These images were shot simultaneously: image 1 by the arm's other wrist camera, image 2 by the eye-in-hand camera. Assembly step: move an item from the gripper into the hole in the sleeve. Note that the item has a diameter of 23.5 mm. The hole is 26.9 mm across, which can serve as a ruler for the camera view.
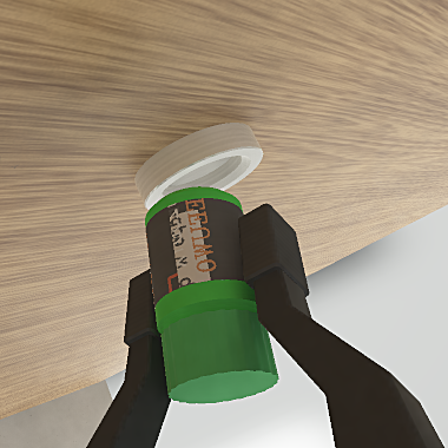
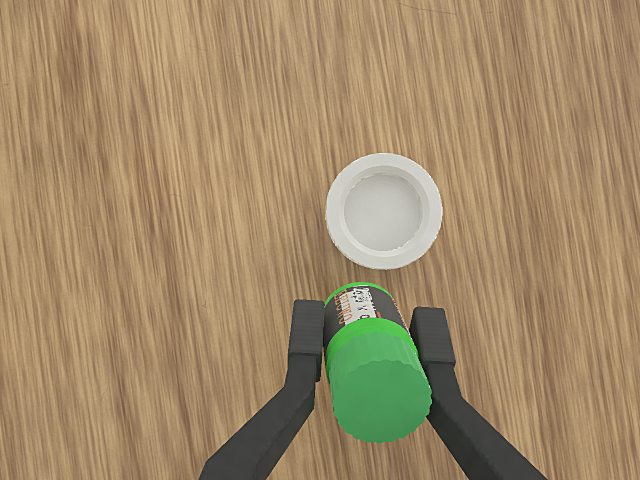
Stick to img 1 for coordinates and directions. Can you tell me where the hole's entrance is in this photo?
(204, 181)
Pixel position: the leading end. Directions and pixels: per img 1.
(192, 209)
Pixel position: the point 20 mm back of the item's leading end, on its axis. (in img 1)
(205, 285)
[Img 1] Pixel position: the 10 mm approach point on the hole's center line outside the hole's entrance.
(218, 210)
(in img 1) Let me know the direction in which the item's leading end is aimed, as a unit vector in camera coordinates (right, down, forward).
[-0.11, -0.81, 0.58]
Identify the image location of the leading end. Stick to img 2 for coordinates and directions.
(358, 314)
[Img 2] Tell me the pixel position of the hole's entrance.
(384, 211)
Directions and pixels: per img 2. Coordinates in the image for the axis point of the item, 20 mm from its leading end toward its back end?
(368, 349)
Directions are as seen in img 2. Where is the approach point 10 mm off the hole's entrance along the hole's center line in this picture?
(388, 207)
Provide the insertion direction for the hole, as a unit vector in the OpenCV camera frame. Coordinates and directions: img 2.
[0.00, 0.03, 1.00]
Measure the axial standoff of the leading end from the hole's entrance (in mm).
15.1
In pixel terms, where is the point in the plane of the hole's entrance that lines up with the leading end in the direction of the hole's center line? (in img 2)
(355, 310)
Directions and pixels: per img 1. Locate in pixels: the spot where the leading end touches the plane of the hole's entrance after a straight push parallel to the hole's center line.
(167, 156)
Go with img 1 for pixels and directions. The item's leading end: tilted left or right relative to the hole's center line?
Right
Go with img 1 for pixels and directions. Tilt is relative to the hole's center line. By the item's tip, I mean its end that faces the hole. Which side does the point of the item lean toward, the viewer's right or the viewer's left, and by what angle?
The viewer's right, 12°
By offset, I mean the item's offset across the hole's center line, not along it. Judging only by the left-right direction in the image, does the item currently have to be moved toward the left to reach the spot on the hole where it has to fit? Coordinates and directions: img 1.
No
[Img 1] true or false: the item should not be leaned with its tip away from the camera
true
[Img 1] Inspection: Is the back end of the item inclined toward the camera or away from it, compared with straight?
The back end is inclined 18° toward the camera.
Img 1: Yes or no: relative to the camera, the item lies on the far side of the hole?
No
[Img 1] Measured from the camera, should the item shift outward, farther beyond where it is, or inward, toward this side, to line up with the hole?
Outward
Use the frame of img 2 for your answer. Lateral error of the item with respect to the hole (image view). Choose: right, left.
Left
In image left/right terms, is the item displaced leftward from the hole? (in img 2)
Yes
